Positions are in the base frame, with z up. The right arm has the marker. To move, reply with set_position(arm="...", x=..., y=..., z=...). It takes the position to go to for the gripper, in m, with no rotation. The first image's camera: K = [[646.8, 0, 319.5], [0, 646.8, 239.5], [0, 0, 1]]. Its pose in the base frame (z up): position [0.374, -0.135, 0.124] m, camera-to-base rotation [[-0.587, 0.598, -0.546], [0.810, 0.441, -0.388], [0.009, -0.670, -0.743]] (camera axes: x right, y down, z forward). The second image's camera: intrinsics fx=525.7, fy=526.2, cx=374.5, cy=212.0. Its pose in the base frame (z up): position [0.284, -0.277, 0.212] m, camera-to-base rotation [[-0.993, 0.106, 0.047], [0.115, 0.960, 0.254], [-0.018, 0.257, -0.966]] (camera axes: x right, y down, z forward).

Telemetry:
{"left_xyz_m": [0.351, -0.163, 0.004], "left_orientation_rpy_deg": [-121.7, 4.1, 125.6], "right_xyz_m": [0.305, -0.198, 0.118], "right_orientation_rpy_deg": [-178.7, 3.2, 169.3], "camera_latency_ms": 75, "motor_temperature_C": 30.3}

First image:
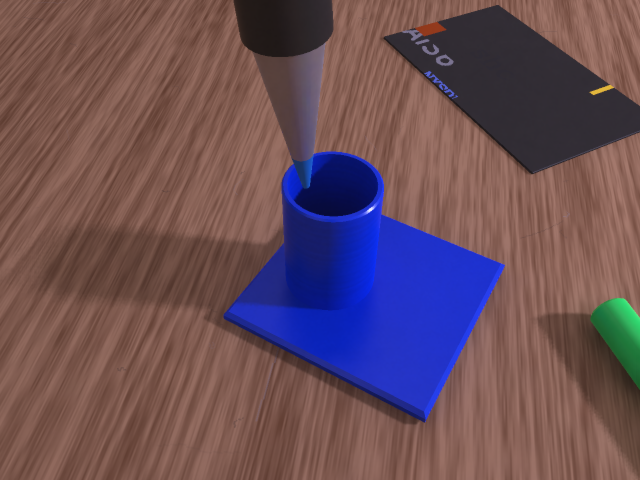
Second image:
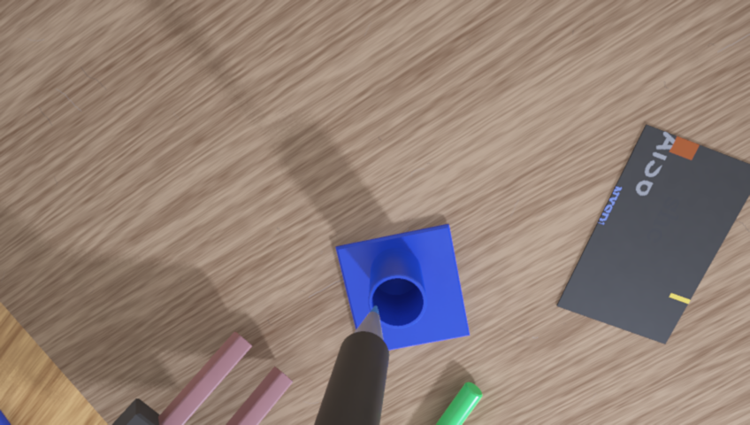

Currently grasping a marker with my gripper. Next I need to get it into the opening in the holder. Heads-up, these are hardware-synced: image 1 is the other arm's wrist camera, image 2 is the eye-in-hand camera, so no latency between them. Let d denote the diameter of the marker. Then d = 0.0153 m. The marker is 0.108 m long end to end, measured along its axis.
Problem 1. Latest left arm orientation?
[-121.7, 4.1, 125.6]

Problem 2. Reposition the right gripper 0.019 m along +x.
set_position(arm="right", x=0.324, y=-0.198, z=0.118)
